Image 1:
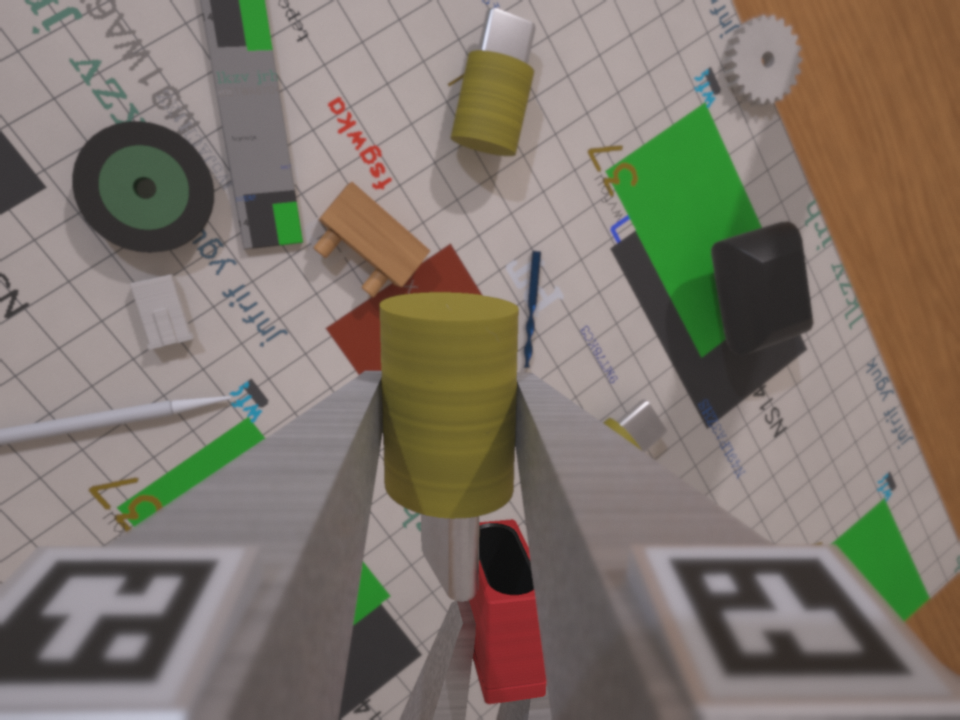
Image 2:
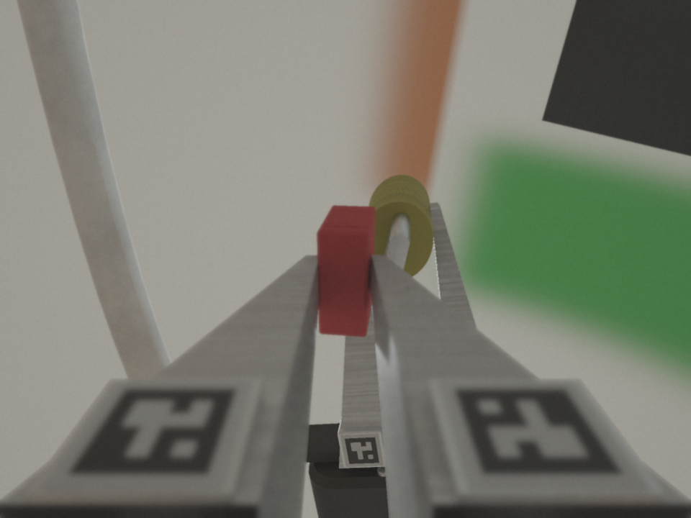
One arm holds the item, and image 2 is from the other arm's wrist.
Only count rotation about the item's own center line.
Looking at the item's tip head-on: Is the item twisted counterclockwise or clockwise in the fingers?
Clockwise

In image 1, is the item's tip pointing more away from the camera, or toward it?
Away
